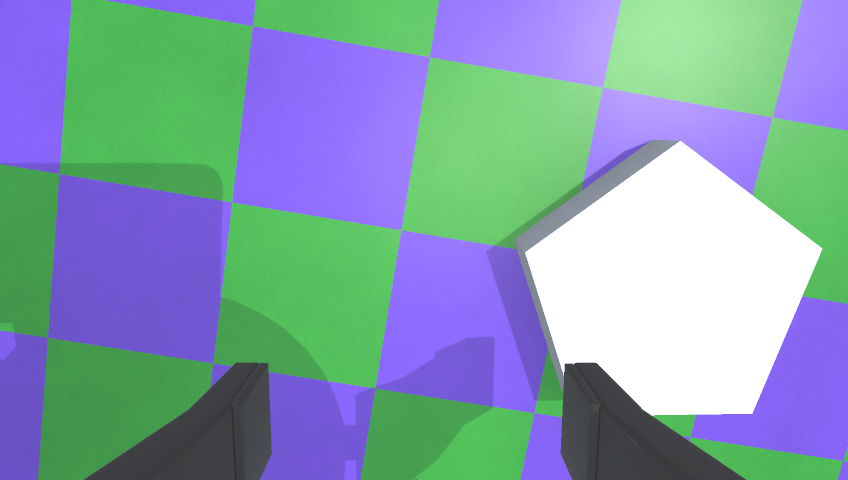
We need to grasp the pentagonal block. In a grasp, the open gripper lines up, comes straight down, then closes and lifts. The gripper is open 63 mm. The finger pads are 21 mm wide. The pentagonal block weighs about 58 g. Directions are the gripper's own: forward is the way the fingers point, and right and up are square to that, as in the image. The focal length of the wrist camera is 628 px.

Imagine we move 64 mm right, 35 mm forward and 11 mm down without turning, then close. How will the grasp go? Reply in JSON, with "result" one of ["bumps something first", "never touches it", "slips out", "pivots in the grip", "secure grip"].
{"result": "secure grip"}

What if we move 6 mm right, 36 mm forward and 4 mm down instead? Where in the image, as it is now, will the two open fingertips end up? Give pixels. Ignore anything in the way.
[322, 366] and [552, 366]

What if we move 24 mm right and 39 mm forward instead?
[387, 348] and [615, 348]

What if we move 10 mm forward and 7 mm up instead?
[279, 362] and [553, 362]

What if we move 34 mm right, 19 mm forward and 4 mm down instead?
[427, 389] and [681, 389]

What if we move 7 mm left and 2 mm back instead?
[236, 412] and [531, 412]
